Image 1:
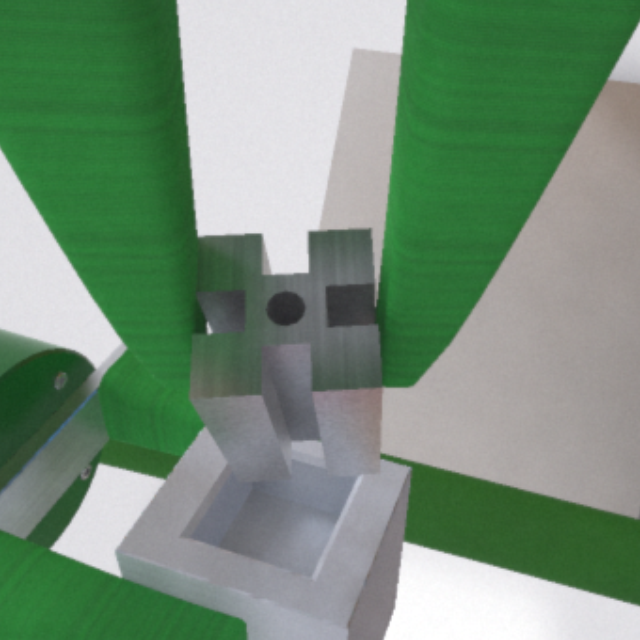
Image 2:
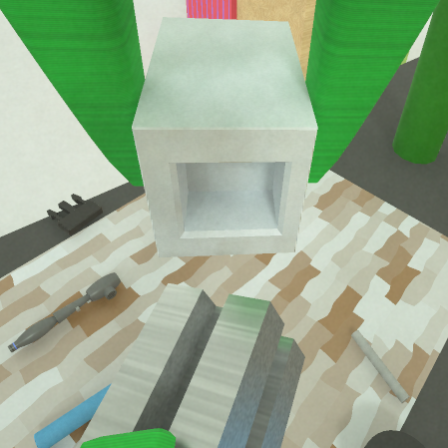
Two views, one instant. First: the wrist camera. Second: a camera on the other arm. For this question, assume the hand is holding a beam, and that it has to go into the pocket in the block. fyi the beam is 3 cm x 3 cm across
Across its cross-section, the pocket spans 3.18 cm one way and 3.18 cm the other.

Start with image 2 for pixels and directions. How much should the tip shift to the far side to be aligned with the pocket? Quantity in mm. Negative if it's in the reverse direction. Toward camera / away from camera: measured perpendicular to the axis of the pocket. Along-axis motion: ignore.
-8.4
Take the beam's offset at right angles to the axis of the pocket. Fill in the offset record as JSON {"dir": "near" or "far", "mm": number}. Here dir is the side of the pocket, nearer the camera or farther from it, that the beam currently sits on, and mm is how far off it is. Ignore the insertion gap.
{"dir": "far", "mm": 8.4}
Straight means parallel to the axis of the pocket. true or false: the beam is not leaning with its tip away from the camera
true
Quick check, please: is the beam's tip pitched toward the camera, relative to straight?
Yes
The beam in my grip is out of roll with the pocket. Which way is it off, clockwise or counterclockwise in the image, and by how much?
Counterclockwise, by 23°.
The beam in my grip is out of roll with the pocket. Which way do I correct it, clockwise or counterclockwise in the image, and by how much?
Clockwise, by 23°.
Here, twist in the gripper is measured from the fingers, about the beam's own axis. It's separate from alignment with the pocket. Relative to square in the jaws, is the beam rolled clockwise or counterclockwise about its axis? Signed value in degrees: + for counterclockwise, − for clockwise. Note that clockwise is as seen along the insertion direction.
1
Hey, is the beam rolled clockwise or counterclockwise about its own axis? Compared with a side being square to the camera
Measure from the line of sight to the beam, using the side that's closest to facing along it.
Counterclockwise
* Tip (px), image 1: [308, 412]
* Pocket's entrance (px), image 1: [277, 502]
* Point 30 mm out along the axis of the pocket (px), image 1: [272, 419]
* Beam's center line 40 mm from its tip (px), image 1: [291, 334]
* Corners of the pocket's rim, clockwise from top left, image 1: [248, 441], [357, 474], [311, 573], [188, 534]
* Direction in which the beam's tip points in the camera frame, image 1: [-0.03, 0.44, 0.90]
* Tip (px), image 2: [238, 320]
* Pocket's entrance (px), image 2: [231, 203]
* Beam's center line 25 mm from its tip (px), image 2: [195, 427]
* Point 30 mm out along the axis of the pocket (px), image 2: [232, 290]
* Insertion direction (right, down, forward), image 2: [-0.10, -0.66, 0.74]
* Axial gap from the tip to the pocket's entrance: 34.2 mm
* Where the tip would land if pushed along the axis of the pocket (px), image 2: [235, 219]
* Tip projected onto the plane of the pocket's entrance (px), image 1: [309, 507]
